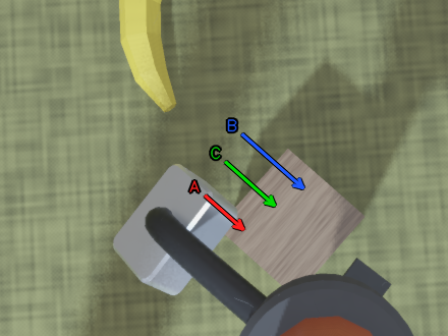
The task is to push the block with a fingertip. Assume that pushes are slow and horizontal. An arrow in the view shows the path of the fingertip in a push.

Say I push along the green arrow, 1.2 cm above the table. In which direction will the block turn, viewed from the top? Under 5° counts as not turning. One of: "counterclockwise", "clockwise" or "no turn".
no turn
